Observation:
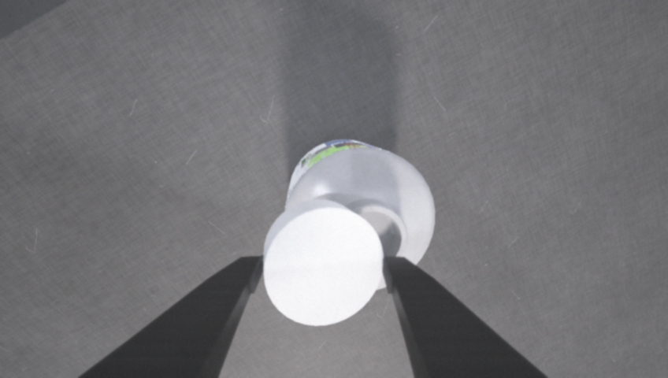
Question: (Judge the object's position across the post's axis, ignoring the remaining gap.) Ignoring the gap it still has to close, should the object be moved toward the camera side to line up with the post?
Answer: No
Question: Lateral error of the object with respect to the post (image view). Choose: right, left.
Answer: Left
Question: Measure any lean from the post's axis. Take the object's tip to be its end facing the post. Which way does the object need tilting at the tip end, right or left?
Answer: Right
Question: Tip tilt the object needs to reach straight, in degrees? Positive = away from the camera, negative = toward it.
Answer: -3°
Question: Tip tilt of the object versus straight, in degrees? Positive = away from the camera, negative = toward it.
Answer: +3°
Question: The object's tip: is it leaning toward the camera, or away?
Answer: away
